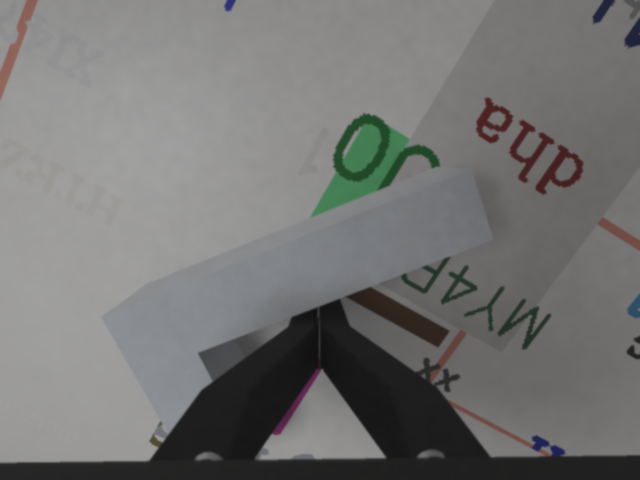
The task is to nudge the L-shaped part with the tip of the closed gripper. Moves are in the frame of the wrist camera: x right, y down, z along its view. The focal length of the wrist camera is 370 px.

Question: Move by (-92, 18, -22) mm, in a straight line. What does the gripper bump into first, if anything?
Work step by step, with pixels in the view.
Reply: Path of the gripper's tip: (318, 318) to (59, 381)
Height above the table: 13 mm to 37 mm
After 6 mm, a finger hits the L-shaped part at (275, 323).
Answer: The L-shaped part
